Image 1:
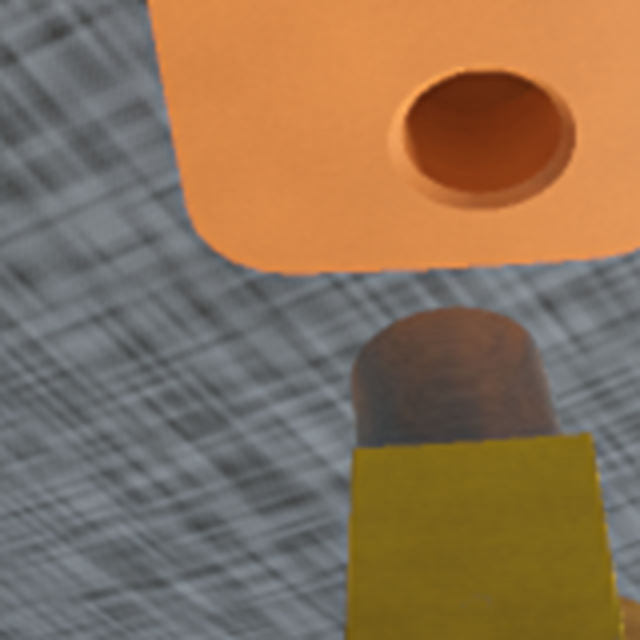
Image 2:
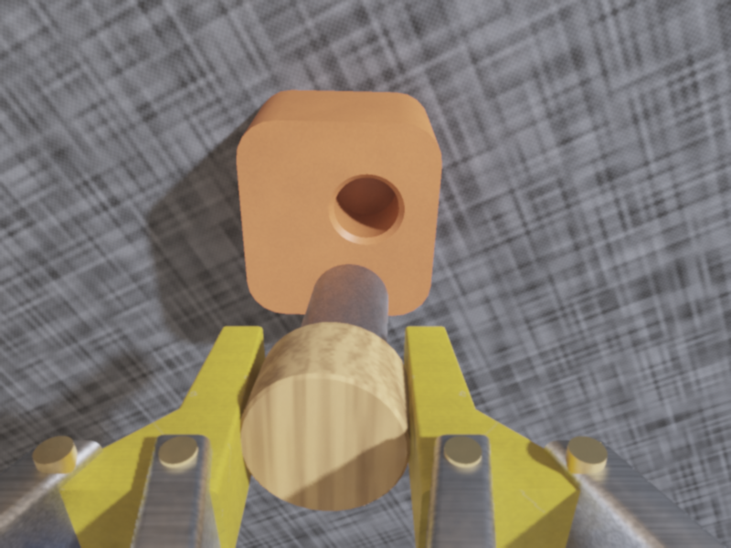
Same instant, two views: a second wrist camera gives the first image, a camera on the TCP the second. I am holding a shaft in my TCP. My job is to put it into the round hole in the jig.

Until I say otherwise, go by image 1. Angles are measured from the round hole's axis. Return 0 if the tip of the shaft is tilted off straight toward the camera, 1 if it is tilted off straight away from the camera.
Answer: 1
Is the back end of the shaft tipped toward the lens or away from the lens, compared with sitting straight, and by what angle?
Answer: Toward the lens, 3°
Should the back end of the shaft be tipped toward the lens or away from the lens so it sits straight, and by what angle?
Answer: Away from the lens, 3°
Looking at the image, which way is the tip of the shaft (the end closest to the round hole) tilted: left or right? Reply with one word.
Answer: left
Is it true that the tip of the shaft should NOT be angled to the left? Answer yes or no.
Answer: yes
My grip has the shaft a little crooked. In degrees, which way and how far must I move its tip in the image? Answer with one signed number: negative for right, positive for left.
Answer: -6°
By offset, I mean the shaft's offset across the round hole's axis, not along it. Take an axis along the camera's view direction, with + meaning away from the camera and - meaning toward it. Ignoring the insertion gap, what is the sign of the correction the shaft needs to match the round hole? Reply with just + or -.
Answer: +
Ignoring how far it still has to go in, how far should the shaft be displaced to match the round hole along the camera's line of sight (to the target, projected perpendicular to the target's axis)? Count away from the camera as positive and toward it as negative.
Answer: +3.5 mm
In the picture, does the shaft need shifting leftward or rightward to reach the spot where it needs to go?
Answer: It needs shifting rightward.
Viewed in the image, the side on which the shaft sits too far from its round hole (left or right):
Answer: Left
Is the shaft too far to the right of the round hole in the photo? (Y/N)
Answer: N
